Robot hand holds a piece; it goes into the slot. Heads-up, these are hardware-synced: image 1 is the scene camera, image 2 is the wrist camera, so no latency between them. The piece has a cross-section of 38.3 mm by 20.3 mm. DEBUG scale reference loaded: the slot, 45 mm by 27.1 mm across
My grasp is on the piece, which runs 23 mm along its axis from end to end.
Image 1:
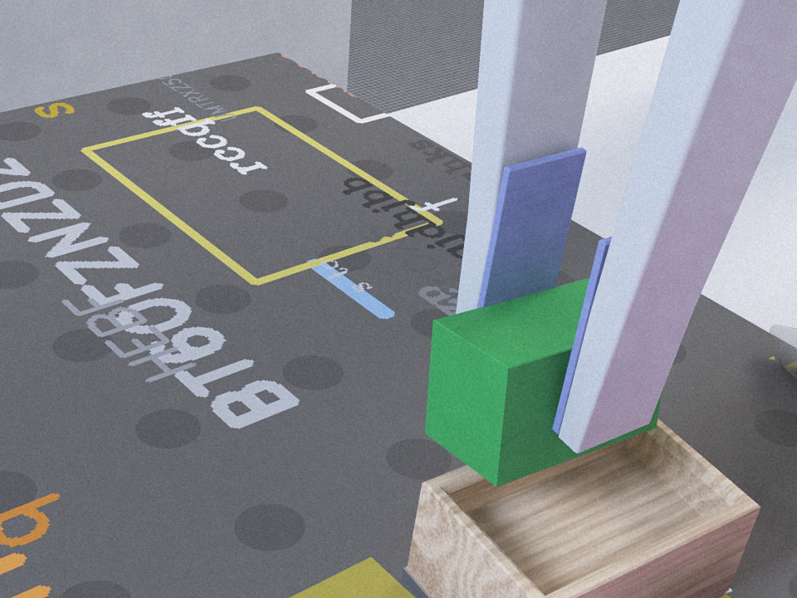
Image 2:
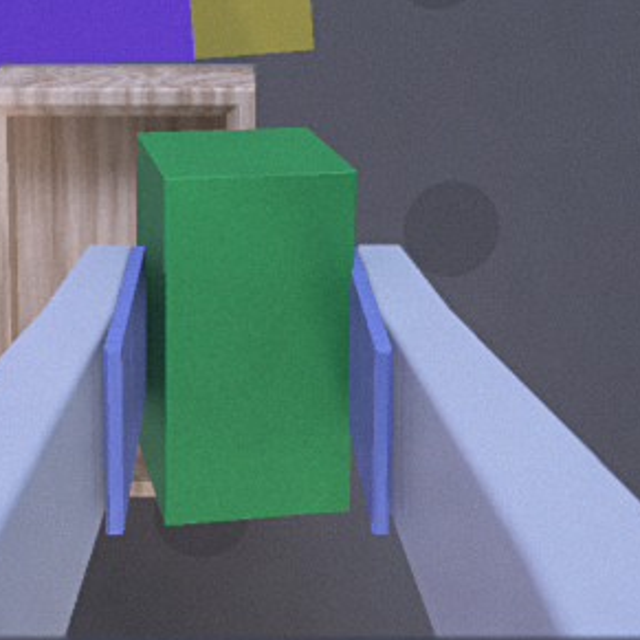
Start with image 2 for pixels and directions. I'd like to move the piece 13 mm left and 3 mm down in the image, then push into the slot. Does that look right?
No. Swing the piece's back end 11° left and 3° up in the image, pivoting on its leading end. Then make that move, and push it straight in.
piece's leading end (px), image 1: (542, 431)
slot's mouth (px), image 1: (593, 493)
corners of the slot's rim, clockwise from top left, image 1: (450, 487), (633, 412), (733, 499), (546, 589)
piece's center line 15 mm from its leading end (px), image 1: (550, 358)
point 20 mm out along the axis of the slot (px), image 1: (617, 409)
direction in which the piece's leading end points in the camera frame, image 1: [-0.05, 0.90, 0.42]
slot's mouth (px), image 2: (117, 296)
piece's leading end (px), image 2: (220, 285)
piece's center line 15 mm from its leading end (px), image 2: (245, 325)
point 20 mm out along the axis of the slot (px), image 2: (103, 343)
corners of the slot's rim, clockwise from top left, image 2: (4, 117), (226, 117), (226, 469), (11, 469)
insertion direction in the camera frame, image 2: [0.00, -0.15, 0.99]
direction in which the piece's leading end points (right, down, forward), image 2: [-0.19, -0.19, 0.96]
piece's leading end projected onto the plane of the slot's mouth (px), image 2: (221, 273)
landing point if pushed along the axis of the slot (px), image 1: (536, 454)

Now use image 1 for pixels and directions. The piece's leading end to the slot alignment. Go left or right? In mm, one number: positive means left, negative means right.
-12

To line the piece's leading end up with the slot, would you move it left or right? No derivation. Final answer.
right
